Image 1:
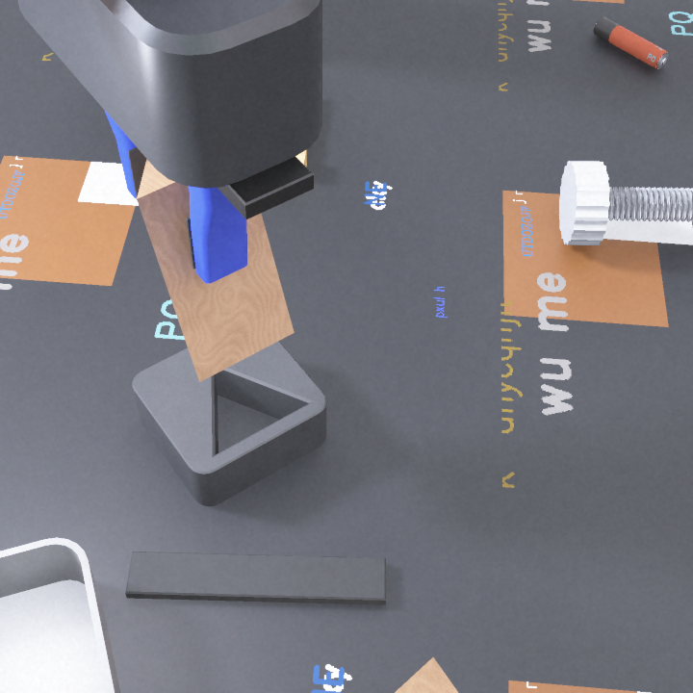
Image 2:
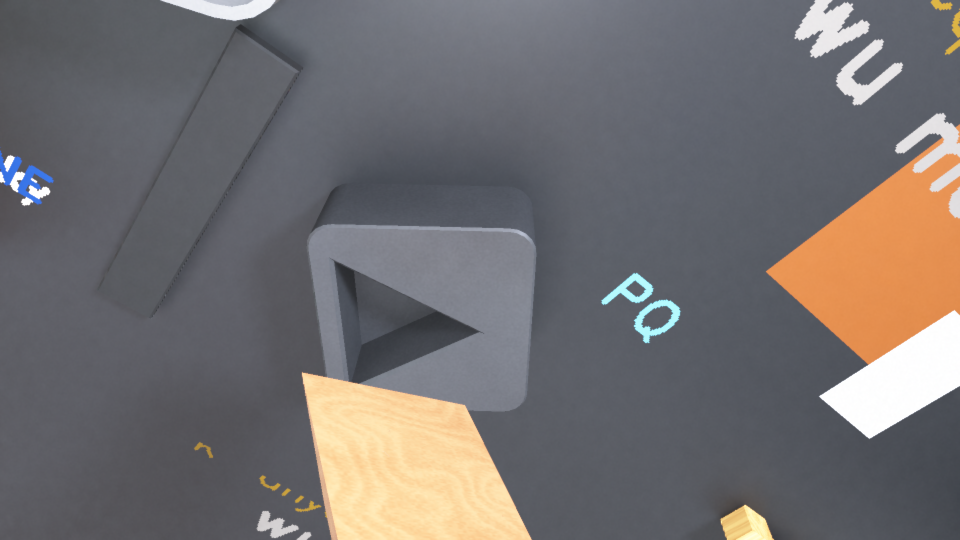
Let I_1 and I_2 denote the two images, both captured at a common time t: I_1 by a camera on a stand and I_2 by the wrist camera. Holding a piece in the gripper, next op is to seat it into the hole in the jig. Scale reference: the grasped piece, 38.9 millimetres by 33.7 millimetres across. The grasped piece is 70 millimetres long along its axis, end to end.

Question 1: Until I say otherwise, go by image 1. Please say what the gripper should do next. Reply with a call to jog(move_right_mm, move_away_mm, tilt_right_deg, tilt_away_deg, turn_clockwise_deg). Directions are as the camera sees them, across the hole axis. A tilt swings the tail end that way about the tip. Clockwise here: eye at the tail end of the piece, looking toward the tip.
jog(2.6, 0.2, 10, -19, 0)
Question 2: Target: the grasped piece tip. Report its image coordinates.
(233, 345)
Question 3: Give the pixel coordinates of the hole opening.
(246, 405)
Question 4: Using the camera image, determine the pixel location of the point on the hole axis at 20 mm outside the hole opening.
(243, 374)
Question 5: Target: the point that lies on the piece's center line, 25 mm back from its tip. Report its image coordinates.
(214, 286)
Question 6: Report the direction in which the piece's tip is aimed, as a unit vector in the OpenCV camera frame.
[0.20, 0.82, 0.53]
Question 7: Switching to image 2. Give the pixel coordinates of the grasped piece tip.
(366, 429)
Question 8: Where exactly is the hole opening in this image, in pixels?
(387, 331)
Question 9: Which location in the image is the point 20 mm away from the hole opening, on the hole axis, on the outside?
(375, 383)
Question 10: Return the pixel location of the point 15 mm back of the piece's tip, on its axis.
(382, 482)
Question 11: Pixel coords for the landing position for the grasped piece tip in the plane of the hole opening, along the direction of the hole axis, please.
(390, 324)
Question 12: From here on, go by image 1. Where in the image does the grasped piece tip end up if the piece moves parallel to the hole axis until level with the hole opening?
(239, 406)
